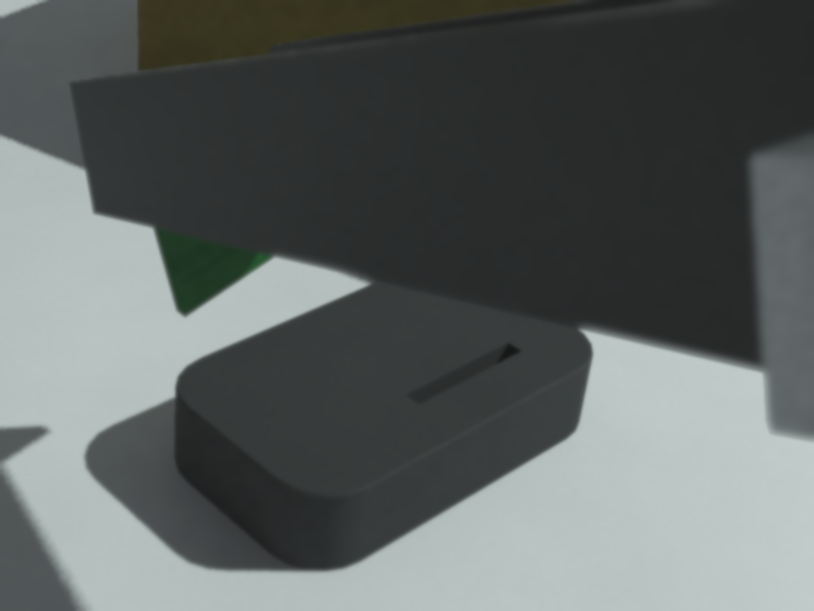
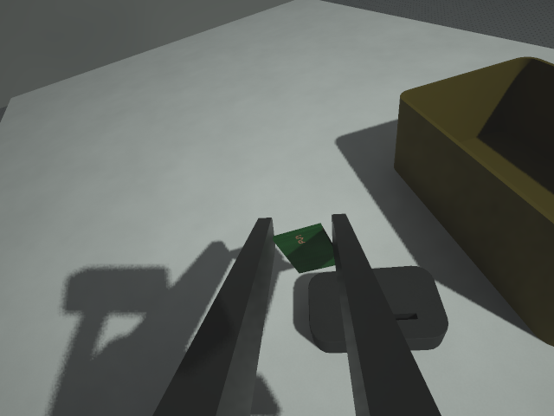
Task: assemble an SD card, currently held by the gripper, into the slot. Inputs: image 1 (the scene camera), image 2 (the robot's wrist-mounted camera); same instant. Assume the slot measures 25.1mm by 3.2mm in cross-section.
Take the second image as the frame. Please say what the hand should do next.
Tilt the SD card's top 14.8° to the right and 2.0° away from the viewer, pivoting on its lower end. Shift the SD card 0.0351 m to the right and 0.0152 m toward the viewer. Then push it straight in.
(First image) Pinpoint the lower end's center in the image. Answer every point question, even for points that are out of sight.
x=243, y=273
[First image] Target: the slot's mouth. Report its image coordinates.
x=465, y=372
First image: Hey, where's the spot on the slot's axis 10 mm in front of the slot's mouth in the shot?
x=472, y=323
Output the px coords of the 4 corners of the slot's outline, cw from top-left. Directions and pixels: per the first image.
x=405, y=394, x=508, y=342, x=522, y=351, x=419, y=404
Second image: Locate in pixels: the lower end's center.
x=320, y=267
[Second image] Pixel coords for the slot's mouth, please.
x=391, y=317
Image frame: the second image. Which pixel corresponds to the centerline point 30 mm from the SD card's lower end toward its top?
x=297, y=233
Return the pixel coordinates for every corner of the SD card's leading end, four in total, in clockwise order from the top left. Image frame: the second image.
x=299, y=270, x=342, y=260, x=342, y=263, x=299, y=273
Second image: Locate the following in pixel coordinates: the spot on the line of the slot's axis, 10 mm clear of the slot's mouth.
x=392, y=308
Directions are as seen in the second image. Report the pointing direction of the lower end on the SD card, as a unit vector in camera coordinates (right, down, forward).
[0.43, 0.63, 0.64]
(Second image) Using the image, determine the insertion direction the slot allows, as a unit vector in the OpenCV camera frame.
[0.18, 0.69, 0.70]
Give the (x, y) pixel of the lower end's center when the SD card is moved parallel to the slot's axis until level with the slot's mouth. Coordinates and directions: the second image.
x=324, y=289
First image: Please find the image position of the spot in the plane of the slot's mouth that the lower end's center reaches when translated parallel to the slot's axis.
x=239, y=391
